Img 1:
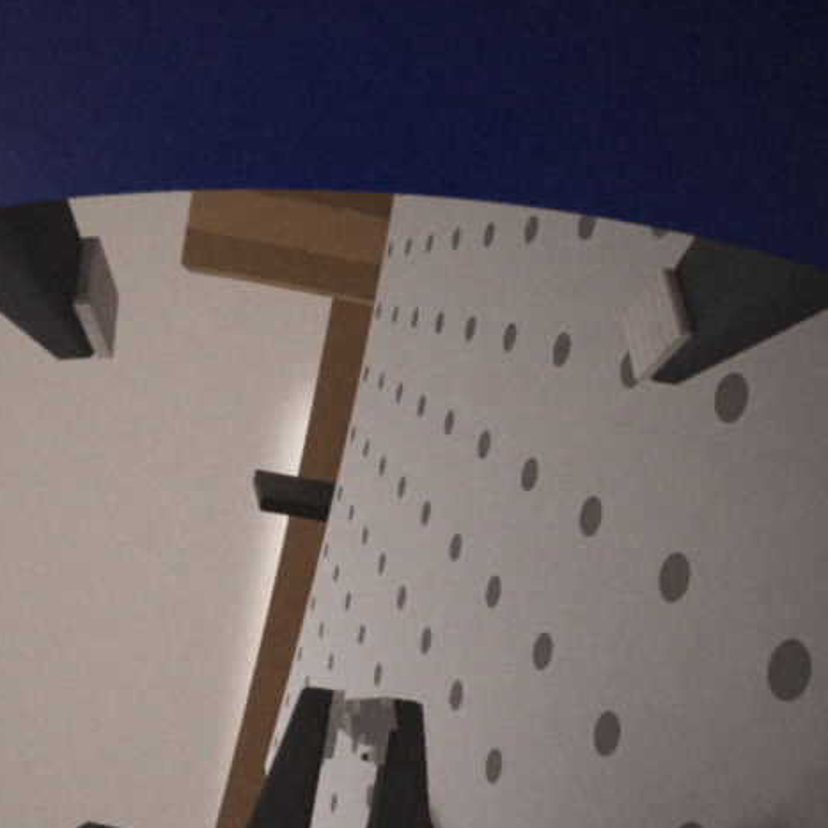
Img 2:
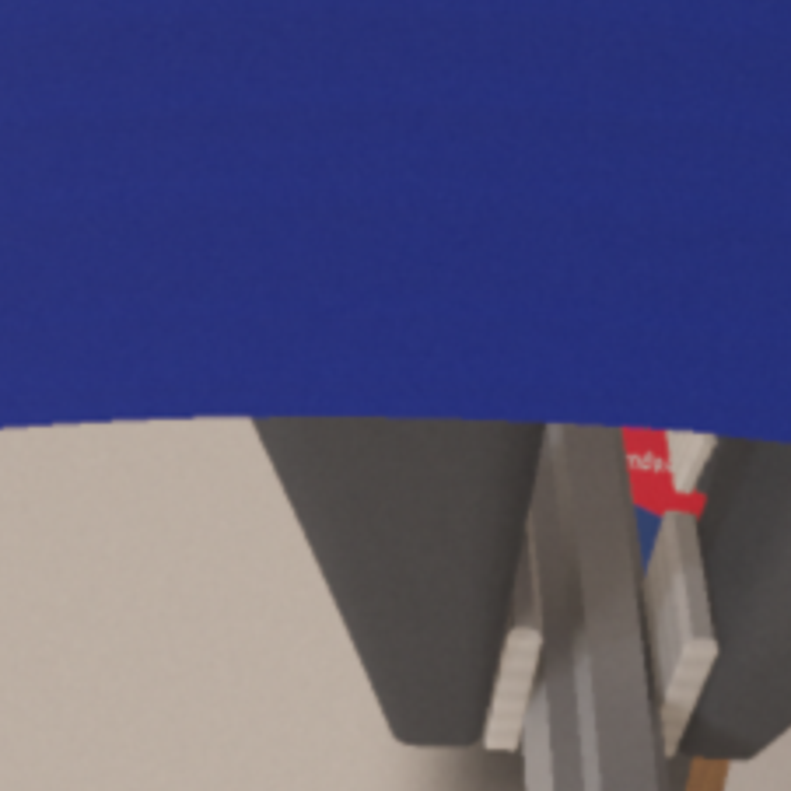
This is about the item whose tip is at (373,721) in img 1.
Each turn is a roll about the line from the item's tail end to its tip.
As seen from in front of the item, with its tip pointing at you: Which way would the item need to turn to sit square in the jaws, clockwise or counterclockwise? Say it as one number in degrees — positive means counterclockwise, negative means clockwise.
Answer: -16

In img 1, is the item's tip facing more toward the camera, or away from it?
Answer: Toward

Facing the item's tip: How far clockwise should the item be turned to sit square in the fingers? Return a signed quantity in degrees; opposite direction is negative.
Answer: 16

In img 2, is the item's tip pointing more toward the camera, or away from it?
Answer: Away
